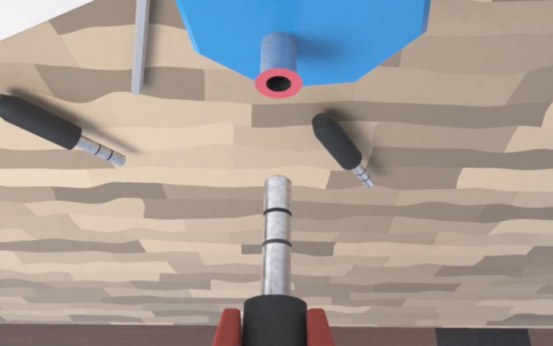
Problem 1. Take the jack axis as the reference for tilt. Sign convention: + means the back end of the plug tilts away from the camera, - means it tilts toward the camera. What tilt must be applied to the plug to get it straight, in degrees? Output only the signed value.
+2
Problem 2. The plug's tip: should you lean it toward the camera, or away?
toward
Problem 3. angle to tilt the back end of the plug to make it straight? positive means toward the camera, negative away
-2°
